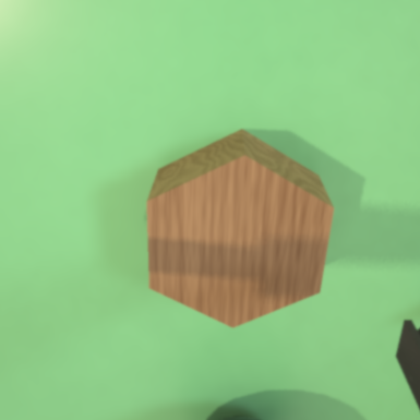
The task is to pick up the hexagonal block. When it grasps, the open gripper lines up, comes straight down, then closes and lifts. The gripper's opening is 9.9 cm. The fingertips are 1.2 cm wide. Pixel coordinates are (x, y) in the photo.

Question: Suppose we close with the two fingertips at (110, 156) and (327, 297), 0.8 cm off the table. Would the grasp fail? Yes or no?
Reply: No
